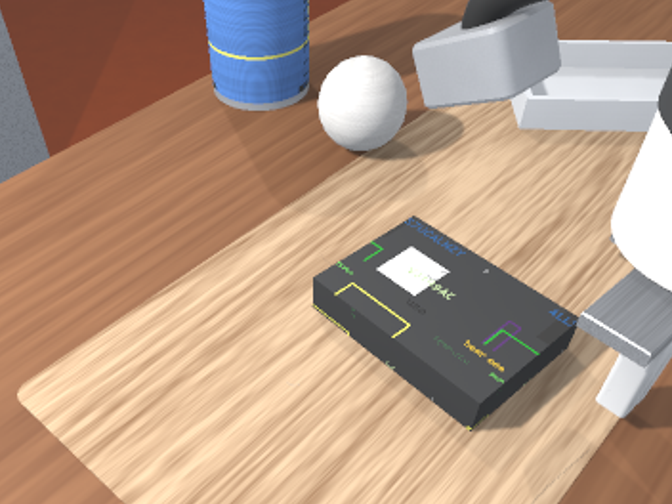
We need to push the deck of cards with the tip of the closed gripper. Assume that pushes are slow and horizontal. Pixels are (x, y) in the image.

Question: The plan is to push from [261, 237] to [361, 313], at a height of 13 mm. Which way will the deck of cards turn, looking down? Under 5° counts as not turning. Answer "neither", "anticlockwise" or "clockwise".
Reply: anticlockwise
